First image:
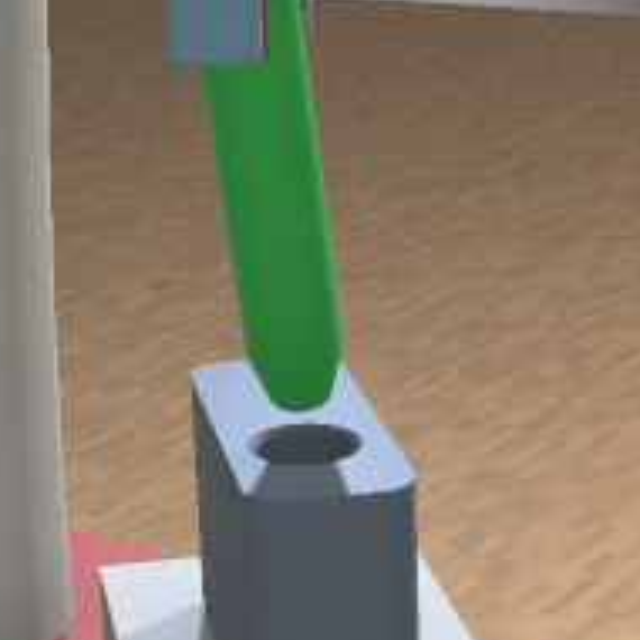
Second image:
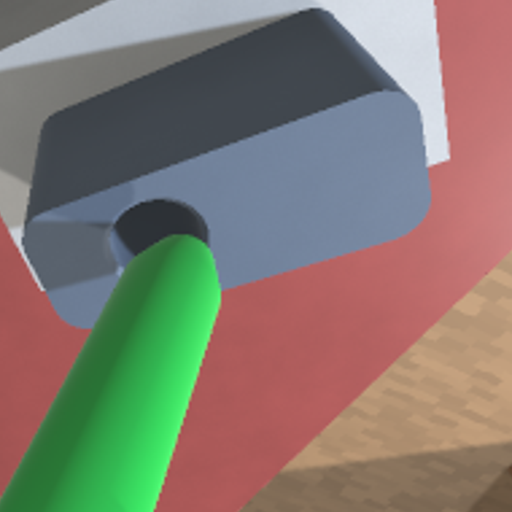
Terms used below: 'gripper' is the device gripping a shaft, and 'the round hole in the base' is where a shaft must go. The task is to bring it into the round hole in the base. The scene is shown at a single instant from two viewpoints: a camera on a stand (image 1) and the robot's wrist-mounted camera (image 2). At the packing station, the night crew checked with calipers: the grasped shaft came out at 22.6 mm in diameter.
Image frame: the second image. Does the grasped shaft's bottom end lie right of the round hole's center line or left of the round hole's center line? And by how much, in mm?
5.8 mm right
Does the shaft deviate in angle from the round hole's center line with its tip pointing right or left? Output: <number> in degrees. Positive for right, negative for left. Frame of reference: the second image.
17
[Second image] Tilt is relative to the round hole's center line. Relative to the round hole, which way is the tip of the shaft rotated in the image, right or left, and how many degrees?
Right, 17 degrees
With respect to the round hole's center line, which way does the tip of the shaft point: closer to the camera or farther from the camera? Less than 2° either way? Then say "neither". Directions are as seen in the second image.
farther
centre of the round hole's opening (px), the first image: (305, 443)
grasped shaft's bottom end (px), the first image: (300, 392)
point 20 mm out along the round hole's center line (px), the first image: (301, 362)
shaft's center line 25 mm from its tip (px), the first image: (288, 305)
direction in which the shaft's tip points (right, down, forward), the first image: [0.19, 0.81, 0.55]
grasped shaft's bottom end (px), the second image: (182, 261)
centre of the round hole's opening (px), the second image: (155, 243)
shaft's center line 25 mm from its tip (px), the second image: (157, 320)
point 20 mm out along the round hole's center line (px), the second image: (160, 289)
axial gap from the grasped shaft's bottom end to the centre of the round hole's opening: 10.5 mm
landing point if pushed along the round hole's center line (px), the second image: (178, 238)
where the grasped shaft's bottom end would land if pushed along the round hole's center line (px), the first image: (302, 434)
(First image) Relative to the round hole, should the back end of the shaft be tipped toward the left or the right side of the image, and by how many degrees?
Toward the right side, 5 degrees
